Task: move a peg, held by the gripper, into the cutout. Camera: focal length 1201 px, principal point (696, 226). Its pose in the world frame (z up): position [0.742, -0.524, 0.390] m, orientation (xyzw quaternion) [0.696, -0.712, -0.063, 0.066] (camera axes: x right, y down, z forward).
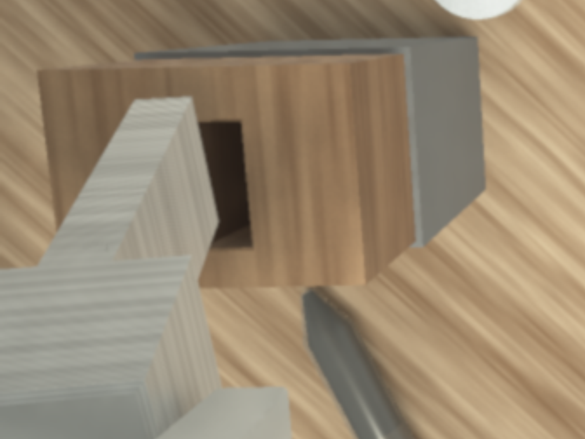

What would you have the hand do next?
Swing the peg's tail end 20.9 deg toward the top of the picture and 3.1 deg to the far side, pivoting on its leading end. Shift the peg 7 mm toward the bottom of the picture and 6 mm to the far side. Then guide it straight in.
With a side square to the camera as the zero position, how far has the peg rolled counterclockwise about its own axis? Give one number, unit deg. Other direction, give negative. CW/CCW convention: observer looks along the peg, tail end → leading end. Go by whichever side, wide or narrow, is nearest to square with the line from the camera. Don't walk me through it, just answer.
31.0
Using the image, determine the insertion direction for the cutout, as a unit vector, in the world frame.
[0.00, 0.00, -1.00]
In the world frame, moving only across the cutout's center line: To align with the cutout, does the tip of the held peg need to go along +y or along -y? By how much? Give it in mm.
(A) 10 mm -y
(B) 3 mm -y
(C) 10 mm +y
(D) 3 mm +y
D
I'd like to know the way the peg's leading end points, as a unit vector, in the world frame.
[0.32, 0.16, -0.93]
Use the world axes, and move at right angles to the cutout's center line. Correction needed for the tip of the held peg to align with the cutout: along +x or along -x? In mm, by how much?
-x, 9 mm
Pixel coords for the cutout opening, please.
(220, 185)
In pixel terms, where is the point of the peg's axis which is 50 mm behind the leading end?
(111, 308)
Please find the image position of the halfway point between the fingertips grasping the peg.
(69, 433)
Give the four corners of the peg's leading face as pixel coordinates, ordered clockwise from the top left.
(140, 101), (189, 98), (214, 216), (168, 220)
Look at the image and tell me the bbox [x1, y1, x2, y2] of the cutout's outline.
[187, 121, 251, 249]
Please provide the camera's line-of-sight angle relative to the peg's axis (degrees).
28.5 deg
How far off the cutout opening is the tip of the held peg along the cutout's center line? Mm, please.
27 mm
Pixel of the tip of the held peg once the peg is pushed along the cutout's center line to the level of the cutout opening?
(233, 144)
